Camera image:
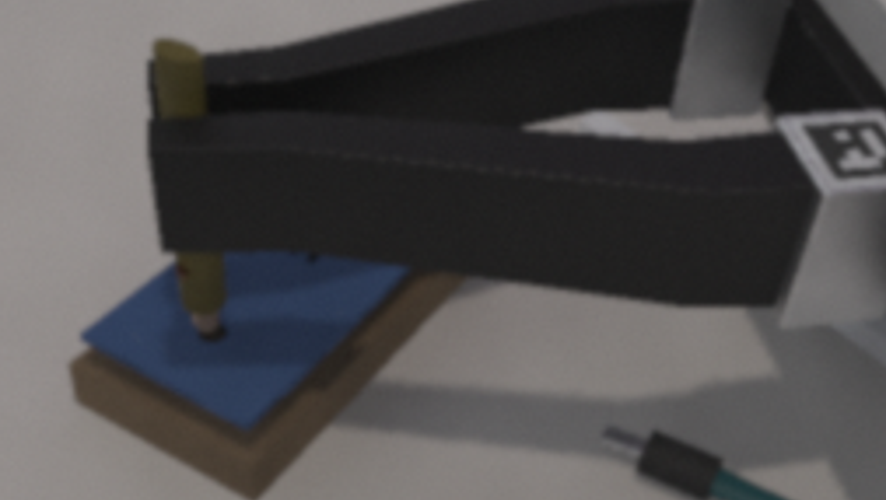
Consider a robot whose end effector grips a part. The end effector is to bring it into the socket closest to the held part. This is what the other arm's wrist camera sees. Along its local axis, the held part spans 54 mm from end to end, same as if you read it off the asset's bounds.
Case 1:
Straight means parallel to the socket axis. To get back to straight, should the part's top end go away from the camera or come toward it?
Away
